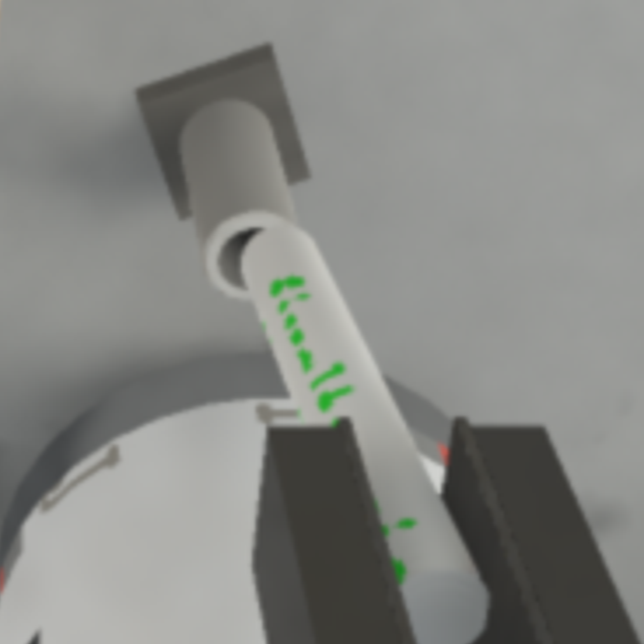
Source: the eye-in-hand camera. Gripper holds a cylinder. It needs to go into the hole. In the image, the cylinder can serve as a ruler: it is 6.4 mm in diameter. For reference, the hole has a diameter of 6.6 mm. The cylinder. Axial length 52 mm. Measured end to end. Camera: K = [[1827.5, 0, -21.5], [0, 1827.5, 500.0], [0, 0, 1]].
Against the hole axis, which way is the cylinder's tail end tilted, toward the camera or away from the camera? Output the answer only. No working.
toward

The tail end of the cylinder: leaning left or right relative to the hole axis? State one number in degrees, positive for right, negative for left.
+4

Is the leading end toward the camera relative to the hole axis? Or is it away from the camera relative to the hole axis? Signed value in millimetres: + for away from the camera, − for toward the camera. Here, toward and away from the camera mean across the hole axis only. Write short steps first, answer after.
Leading end at (279, 261), hole at (253, 259)
Gap along the axis ≈ 12.3 mm
Pushed straight in, it lands at (261, 190)
Its miss has a component of 64.7 px toward the camera
Scale that way ≈ 9.56 px/mm
Offset = 64.7 / 9.56 = 6.8 mm
So: -6.8

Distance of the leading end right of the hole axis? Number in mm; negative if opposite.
+2.1
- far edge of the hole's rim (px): (260, 288)
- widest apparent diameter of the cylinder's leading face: 78 px
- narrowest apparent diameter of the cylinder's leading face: 68 px
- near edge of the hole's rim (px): (246, 229)
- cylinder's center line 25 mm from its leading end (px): (340, 399)
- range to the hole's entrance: 17.1 cm
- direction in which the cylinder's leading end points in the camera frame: [-0.04, -0.51, 0.86]
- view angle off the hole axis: 32°
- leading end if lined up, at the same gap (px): (270, 332)
